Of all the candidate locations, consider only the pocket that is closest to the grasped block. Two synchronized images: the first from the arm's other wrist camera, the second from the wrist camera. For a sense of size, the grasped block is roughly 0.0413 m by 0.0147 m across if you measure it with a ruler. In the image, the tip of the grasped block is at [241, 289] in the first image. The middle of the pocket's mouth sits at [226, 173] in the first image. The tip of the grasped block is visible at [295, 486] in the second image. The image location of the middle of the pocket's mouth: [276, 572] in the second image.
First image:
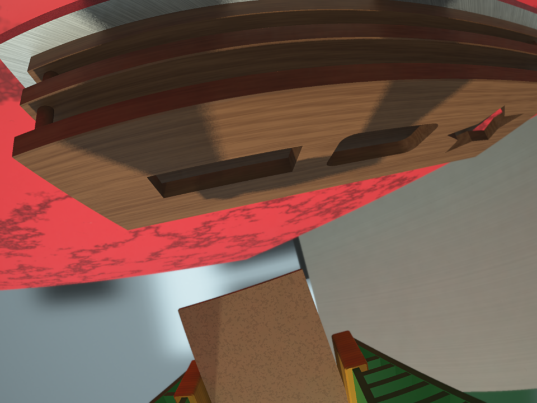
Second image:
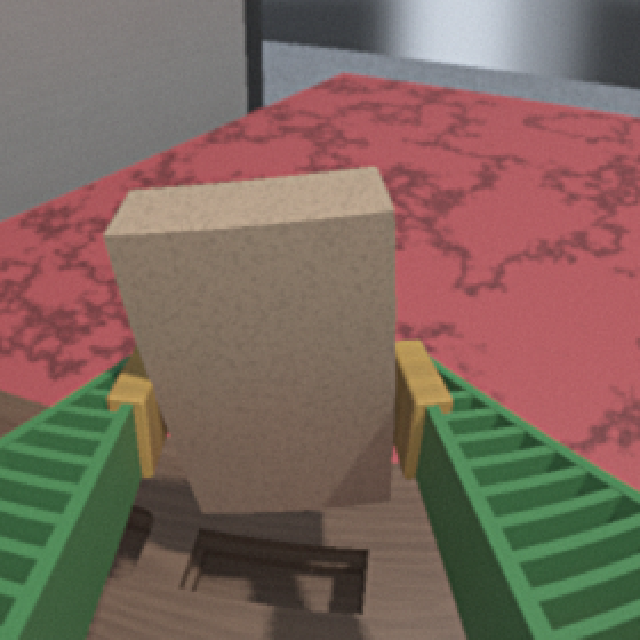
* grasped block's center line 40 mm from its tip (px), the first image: [281, 397]
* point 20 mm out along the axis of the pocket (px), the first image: [239, 232]
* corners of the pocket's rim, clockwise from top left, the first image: [146, 177], [302, 145], [292, 171], [163, 198]
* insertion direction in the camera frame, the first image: [-0.24, -0.94, 0.26]
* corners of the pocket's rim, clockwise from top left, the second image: [199, 527], [369, 548], [362, 614], [178, 588]
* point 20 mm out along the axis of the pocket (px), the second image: [274, 544]
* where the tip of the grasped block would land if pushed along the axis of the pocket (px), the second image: [294, 548]
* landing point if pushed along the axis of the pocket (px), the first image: [218, 184]
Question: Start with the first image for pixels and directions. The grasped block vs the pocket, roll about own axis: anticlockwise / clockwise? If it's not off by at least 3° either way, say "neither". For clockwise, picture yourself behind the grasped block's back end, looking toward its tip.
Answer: anticlockwise
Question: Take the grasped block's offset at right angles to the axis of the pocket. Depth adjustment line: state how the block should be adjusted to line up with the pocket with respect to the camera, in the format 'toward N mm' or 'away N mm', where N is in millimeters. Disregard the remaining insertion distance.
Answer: toward 8.6 mm
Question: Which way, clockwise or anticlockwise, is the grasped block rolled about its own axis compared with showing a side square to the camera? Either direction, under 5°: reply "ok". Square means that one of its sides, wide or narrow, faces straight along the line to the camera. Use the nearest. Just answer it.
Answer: anticlockwise
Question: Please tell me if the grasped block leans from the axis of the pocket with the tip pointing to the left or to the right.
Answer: left
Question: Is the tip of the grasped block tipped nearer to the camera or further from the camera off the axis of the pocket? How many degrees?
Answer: 0°
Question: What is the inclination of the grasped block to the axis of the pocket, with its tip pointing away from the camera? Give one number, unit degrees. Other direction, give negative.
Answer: 0
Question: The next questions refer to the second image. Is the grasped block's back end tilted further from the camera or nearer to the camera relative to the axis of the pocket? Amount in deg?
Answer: further, 1°
